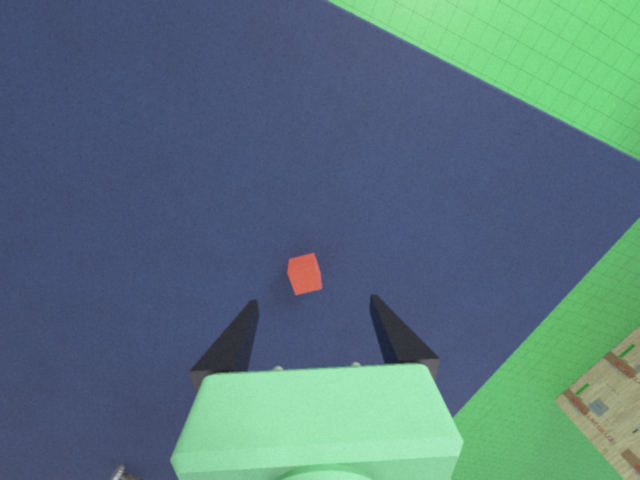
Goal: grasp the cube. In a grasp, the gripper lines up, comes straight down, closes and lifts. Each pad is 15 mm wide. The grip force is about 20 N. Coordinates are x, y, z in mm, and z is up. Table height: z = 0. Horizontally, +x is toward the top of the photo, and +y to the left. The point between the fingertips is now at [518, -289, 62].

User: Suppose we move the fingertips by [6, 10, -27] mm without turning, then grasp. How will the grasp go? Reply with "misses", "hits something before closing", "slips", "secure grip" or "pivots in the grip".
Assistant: misses

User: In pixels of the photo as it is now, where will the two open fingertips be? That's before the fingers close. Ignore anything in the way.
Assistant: [250, 278] and [349, 274]

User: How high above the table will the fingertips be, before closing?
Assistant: 35 mm

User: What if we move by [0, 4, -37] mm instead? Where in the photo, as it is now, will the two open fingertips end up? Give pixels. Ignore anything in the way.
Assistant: [261, 277] and [355, 273]

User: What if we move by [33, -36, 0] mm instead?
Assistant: [310, 263] and [429, 259]

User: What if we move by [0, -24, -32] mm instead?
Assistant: [295, 280] and [390, 276]

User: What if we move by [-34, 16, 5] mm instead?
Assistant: [239, 349] and [345, 344]
